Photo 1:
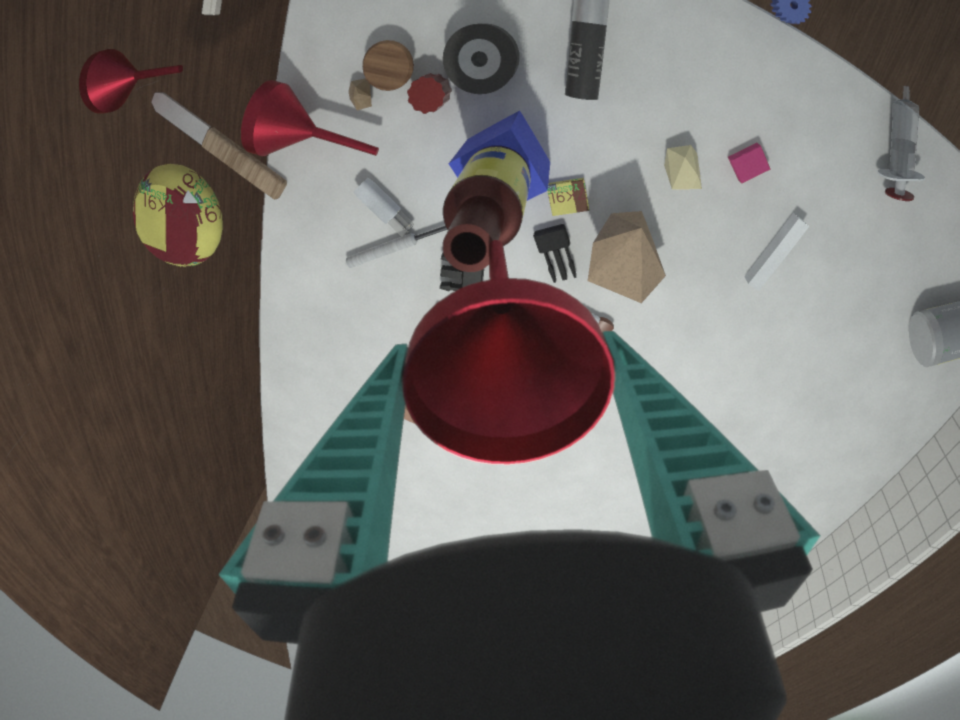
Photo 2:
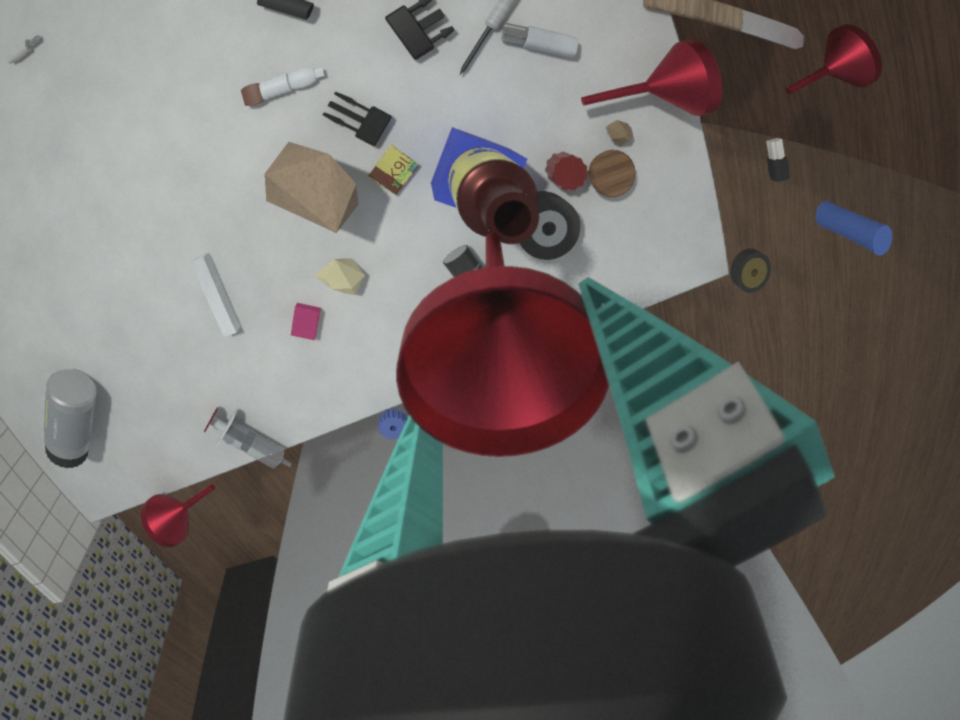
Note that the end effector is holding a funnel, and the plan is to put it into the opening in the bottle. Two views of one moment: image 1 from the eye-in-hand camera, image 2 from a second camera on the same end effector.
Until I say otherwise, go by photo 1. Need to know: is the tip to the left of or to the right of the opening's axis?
right
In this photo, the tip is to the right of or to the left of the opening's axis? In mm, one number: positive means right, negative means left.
+10
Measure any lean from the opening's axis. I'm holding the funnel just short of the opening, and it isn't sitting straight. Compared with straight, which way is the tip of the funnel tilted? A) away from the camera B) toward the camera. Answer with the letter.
A
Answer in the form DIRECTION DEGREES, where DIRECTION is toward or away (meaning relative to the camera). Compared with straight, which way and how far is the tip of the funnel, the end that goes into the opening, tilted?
away 4.4
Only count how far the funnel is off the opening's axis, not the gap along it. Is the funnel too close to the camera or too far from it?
Too close
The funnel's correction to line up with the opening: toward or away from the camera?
Away
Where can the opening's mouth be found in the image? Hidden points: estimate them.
(468,248)
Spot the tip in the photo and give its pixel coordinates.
(496,246)
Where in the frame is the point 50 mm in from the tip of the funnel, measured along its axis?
(502,312)
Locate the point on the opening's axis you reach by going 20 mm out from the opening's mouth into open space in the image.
(458,272)
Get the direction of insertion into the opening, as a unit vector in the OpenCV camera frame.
[0.15, -0.61, 0.78]
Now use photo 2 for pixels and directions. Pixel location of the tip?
(492,239)
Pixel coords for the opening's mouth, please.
(512,218)
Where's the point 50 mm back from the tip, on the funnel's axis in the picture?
(498,303)
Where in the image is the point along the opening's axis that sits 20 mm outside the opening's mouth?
(523,231)
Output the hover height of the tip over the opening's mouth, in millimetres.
1 mm
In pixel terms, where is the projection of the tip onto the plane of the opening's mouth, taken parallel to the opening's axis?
(492,239)
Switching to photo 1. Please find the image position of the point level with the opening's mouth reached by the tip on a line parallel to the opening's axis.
(496,246)
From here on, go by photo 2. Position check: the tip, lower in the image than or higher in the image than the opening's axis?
lower
